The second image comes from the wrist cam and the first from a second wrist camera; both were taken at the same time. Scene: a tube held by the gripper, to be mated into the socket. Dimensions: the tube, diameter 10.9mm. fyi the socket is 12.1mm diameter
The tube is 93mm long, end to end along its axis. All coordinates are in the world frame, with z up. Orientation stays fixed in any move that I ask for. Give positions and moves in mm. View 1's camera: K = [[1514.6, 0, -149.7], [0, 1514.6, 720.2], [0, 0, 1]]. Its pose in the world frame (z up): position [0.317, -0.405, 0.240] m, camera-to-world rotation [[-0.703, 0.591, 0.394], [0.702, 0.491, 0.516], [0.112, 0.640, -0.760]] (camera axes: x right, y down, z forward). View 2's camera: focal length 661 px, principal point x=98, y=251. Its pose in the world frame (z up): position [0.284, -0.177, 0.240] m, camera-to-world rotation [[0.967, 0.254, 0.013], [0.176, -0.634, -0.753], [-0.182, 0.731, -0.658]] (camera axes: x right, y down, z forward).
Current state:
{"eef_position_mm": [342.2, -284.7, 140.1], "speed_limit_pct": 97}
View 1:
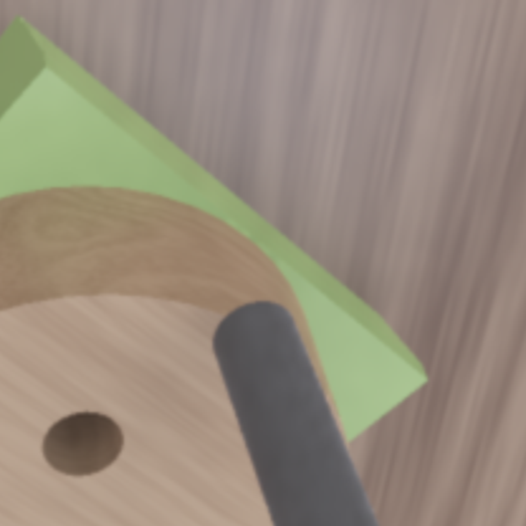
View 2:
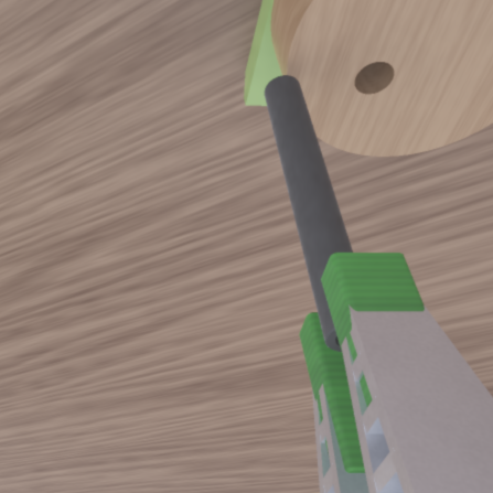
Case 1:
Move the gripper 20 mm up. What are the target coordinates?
[342.2, -284.7, 160.1]
